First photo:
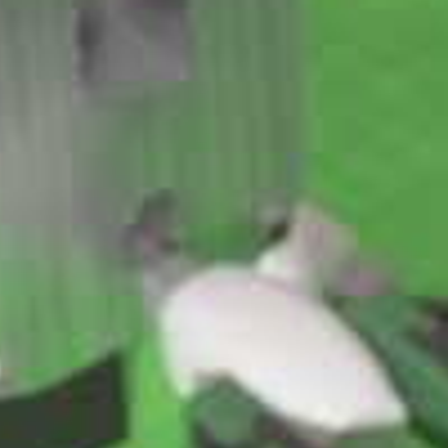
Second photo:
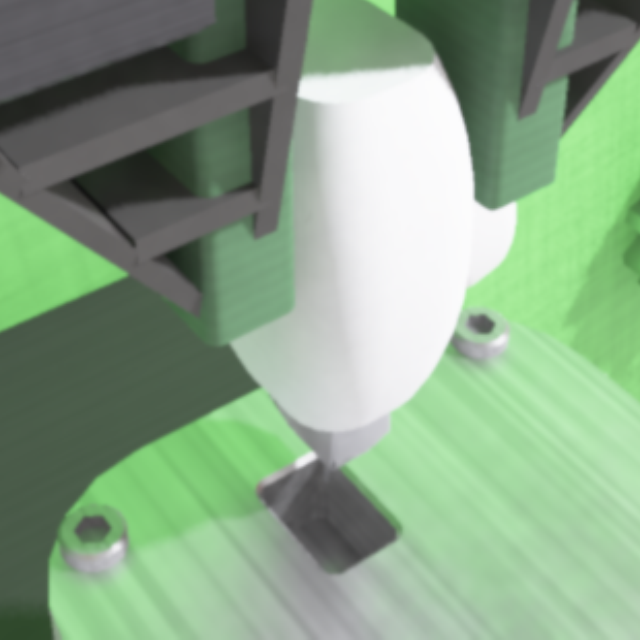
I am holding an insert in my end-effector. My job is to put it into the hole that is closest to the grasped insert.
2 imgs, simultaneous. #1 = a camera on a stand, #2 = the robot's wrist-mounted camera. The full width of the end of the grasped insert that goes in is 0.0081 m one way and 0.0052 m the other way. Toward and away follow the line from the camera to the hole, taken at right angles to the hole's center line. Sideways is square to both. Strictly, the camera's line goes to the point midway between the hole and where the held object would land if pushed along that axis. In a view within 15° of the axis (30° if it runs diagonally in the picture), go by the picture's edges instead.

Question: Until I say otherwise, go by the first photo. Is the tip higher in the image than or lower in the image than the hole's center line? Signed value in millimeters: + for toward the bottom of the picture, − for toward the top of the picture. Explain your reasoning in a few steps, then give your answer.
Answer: Tip at [157, 282], hole at [153, 234]
Gap along the axis ≈ 3.4 mm
Pushed straight in, it lands at [138, 266]
Its miss has a component of 33.9 px toward the bottom of the picture
Scale that way ≈ 9.59 px/mm
Offset = 33.9 / 9.59 = 3.5 mm
Final answer: +3.5

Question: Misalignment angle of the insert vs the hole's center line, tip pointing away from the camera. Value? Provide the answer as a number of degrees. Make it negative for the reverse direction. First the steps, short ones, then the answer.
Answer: If it were straight, the insert would be seen about 51° from end-on
It's seen about 52° from end-on
Its rear end leans 52 - 51 = 1° further from the camera, so its tip points nearer to the camera
Final answer: -1

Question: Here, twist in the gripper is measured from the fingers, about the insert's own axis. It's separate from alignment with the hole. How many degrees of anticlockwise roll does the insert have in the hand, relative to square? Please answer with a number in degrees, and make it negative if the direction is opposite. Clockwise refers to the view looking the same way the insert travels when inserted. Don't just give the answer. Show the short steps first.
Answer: Across its tip, its midline runs from [144, 289] to [171, 274]
Square in the fingers, that would run from [144, 289] to [171, 274]
So it's rolled about 0°
Final answer: 0

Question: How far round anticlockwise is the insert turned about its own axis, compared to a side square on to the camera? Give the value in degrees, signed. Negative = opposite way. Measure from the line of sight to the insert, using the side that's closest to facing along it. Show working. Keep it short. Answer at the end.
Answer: Across its tip, its midline runs from [144, 289] to [171, 274]
Square to the camera, that would run from [146, 295] to [168, 269]
So it's rolled about 33° clockwise
Final answer: -33
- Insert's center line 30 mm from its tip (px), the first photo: [344, 437]
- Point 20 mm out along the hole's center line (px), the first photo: [272, 331]
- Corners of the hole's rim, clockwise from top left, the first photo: [125, 213], [174, 187], [180, 255], [132, 280]
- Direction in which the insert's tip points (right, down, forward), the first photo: [-0.58, -0.47, 0.67]
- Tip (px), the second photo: [328, 436]
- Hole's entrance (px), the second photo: [327, 509]
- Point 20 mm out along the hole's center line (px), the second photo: [335, 301]
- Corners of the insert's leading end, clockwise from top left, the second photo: [286, 424], [325, 403], [371, 449], [331, 471]
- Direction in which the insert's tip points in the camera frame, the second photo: [0.01, 0.82, 0.58]
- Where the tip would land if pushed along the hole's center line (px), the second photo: [327, 468]
